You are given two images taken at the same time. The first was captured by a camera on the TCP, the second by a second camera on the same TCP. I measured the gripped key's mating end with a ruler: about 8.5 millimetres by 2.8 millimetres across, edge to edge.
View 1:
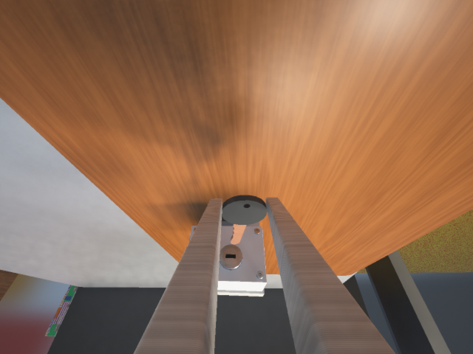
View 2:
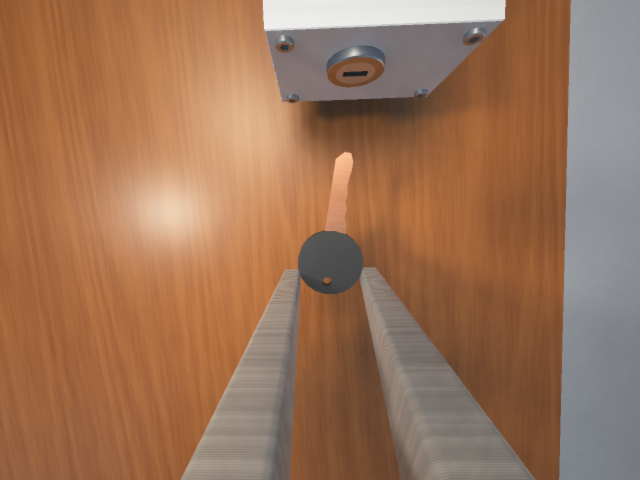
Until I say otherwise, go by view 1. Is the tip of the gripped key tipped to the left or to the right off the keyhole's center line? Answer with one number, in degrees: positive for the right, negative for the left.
-10
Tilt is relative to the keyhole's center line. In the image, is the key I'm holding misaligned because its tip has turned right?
No
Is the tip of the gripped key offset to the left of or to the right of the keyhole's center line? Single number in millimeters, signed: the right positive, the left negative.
3
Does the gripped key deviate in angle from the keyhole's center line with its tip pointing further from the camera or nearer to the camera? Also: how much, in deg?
Nearer, 3°
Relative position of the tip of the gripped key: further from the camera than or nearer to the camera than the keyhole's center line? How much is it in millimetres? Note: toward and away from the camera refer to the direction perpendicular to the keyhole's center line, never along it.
Further, 2 mm
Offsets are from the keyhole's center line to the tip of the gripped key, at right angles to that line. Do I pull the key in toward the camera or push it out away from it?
Pull it in toward the camera, 2 mm.
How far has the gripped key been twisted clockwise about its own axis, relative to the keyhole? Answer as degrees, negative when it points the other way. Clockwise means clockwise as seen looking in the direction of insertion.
-2
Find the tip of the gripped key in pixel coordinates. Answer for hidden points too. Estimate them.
(233, 242)
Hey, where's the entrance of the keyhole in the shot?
(230, 256)
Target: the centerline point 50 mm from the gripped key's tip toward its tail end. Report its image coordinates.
(245, 206)
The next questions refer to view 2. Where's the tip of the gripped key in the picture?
(347, 153)
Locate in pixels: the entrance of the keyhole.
(355, 73)
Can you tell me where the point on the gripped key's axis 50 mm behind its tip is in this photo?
(328, 273)
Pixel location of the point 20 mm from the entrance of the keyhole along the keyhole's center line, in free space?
(356, 129)
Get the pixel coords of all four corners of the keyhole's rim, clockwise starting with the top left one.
(343, 71), (368, 70), (366, 75), (342, 76)
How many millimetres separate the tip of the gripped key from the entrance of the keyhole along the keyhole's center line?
28 mm
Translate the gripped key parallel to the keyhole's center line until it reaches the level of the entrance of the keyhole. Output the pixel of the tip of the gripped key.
(346, 77)
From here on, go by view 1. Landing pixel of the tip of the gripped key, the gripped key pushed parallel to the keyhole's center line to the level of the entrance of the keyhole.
(234, 253)
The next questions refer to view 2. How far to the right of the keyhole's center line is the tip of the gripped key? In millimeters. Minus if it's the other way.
-3
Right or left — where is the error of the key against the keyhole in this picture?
Left
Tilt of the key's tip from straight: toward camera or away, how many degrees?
Toward, 3°
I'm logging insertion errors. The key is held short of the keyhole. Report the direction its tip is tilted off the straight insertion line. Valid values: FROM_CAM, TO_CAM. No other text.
TO_CAM
